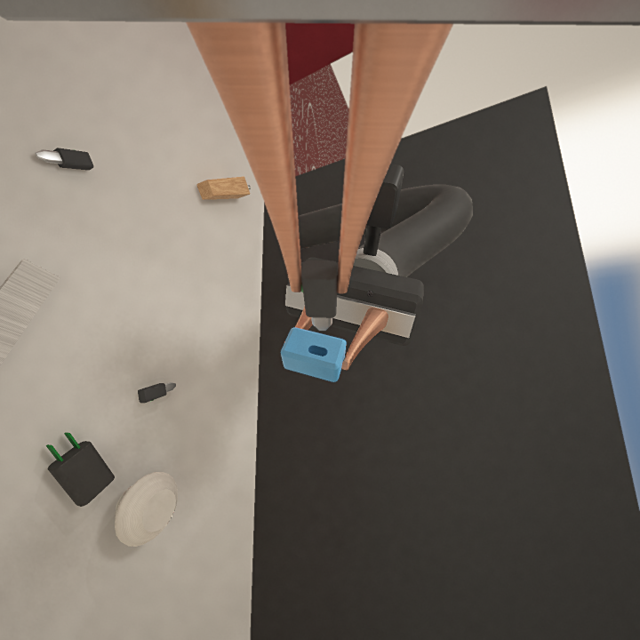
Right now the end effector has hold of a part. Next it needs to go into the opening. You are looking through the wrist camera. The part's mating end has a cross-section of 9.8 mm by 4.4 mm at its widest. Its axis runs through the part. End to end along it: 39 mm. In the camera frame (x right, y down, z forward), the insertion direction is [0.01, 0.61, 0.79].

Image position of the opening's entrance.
(317, 350)
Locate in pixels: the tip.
(322, 329)
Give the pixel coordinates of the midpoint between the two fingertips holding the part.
(319, 287)
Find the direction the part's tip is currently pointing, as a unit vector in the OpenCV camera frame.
[0.04, 0.61, 0.79]
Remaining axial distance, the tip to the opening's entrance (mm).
24 mm
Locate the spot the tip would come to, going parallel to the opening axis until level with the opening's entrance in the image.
(322, 354)
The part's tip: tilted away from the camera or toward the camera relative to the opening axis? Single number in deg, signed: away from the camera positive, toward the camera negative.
-1
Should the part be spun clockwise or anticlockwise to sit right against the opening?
clockwise
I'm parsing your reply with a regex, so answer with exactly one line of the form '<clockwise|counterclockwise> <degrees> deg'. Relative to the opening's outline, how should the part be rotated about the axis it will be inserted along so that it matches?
clockwise 13 deg
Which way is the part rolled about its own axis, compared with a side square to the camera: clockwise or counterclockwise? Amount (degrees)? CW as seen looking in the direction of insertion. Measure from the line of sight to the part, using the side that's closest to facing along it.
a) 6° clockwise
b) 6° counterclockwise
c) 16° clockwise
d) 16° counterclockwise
a
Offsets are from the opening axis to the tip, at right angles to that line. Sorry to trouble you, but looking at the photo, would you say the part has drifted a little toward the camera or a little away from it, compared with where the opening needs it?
toward
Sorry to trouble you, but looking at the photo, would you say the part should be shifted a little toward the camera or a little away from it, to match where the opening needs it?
away
